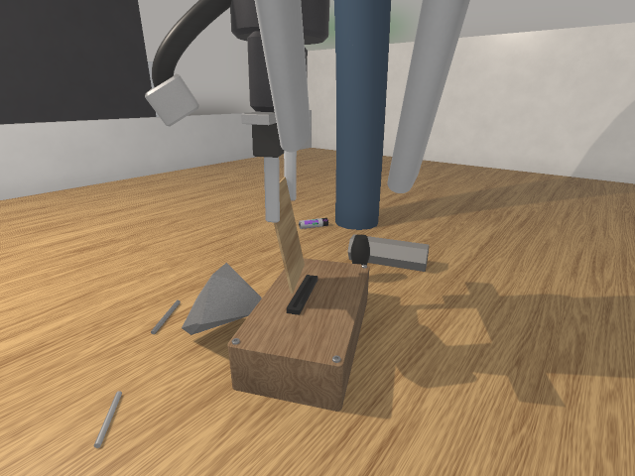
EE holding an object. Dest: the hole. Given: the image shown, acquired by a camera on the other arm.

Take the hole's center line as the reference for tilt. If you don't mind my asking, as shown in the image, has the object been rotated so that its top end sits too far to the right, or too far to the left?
Its top end sits 10° too far to the left.

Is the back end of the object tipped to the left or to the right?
left

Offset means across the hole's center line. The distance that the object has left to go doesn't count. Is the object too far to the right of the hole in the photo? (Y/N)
N

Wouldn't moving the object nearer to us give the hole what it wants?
Yes

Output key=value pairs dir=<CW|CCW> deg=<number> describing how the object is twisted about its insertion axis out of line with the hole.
dir=CCW deg=5

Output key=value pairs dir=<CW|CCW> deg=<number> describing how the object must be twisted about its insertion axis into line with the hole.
dir=CW deg=5
